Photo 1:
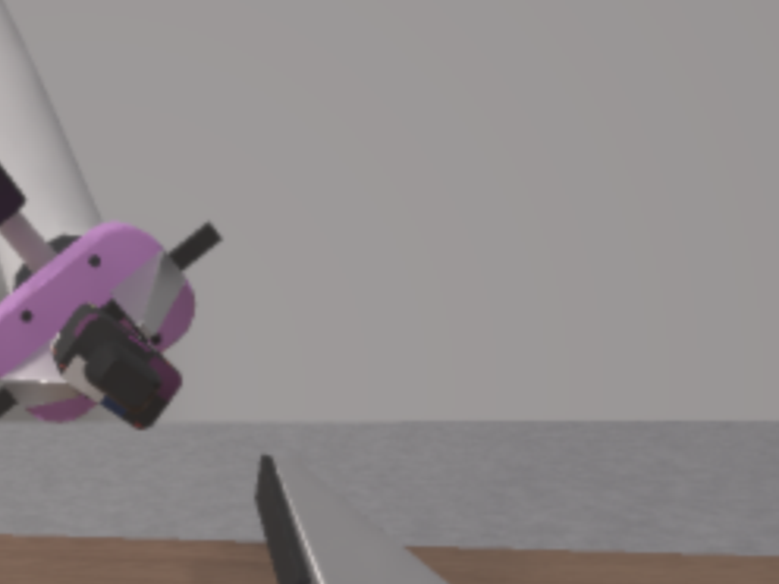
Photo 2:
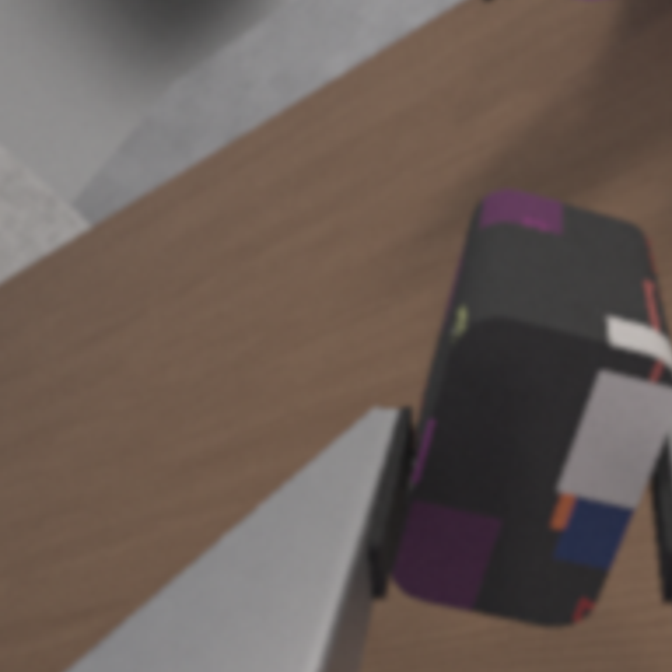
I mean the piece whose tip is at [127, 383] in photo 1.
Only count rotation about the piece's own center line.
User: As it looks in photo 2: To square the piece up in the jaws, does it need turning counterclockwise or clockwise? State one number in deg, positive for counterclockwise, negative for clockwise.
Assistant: +15
